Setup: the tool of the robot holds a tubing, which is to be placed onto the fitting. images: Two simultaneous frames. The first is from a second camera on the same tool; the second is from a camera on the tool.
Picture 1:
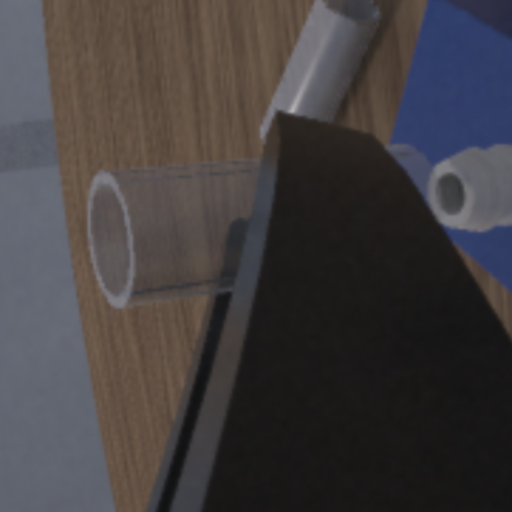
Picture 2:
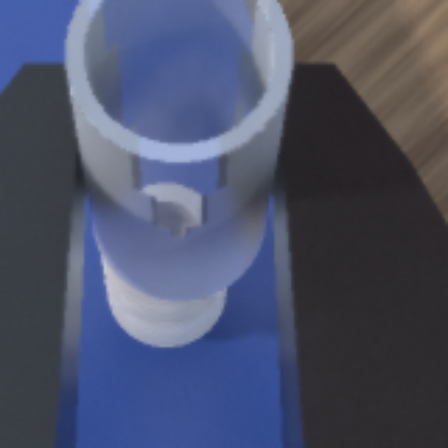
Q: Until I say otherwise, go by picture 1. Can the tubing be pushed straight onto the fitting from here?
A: No. Shift the tubing 1.7 mm away from the camera. Then slide it straight on.
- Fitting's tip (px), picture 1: [450, 194]
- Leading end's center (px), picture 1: [406, 200]
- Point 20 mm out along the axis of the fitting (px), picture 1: [347, 210]
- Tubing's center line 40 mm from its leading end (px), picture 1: [157, 234]
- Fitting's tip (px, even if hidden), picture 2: [165, 233]
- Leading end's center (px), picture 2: [179, 216]
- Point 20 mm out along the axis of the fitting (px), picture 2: [164, 179]
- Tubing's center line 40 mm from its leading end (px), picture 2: [179, 81]
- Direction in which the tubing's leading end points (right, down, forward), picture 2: [0.00, 0.35, 0.94]
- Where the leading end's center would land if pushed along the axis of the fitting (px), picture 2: [179, 242]
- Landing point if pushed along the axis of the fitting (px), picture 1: [457, 192]
